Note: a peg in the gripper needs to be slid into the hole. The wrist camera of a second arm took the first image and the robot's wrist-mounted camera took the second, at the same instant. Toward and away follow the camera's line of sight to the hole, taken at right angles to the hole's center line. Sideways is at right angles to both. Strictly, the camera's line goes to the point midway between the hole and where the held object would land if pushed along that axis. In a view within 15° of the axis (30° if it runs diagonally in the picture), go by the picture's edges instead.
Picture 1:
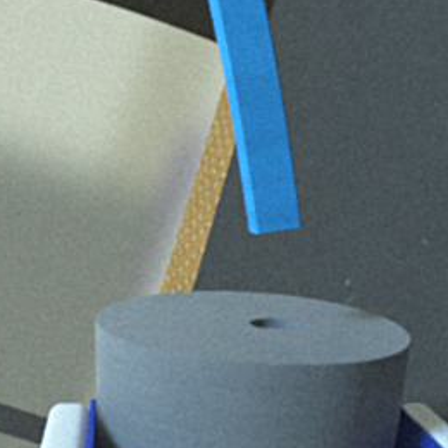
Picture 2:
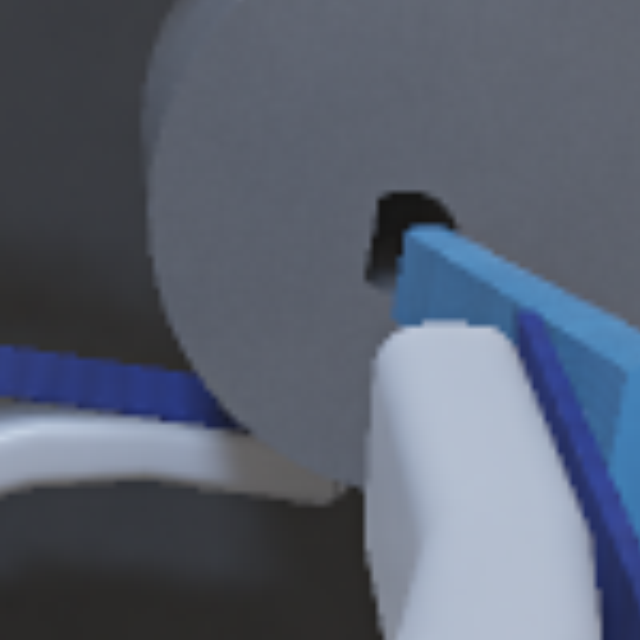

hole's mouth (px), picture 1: [277, 324]
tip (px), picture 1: [275, 228]
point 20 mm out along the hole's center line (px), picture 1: [284, 185]
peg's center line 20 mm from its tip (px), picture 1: [253, 86]
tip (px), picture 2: [427, 277]
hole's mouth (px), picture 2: [404, 243]
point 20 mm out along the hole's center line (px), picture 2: [441, 319]
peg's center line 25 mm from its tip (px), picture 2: [470, 310]
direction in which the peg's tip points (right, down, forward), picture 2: [0.00, -0.08, 1.00]
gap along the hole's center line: 14.0 mm
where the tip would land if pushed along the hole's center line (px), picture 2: [402, 227]
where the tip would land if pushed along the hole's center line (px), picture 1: [270, 325]
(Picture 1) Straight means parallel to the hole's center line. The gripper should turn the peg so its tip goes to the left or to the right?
So the tip goes to the left.
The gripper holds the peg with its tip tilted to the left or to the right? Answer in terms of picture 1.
The tip is tilted to the right.
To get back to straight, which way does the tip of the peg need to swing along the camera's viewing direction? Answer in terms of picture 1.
Toward the camera
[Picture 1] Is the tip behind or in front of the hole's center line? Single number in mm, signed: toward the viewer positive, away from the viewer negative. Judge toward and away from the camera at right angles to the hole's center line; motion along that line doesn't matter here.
0.7
